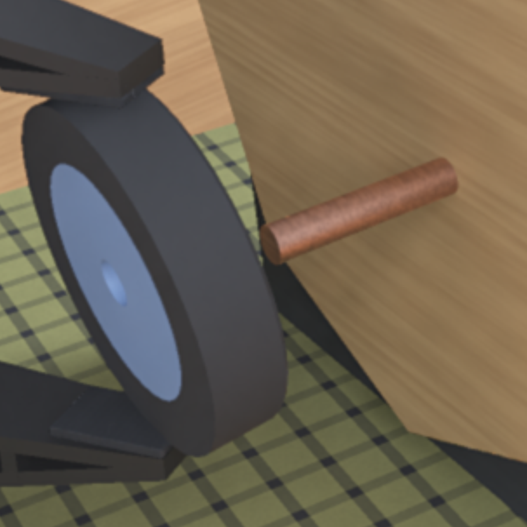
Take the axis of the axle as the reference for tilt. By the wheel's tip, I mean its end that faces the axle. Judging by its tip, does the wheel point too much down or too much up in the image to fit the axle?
up
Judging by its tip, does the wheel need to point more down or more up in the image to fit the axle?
down
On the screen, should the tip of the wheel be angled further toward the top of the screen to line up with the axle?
No
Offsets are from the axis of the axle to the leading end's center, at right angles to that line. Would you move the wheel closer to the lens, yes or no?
No
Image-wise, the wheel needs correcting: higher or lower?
Lower
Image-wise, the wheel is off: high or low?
High
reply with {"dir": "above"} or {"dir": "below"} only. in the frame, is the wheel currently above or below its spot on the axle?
{"dir": "above"}
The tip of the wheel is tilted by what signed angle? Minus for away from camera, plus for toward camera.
+3°
